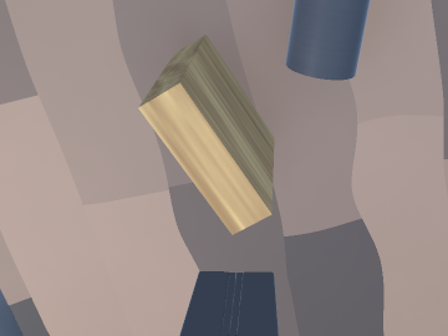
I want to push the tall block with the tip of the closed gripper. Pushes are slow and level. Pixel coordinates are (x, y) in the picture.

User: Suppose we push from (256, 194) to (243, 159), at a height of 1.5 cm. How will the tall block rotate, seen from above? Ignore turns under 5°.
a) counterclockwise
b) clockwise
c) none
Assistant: c
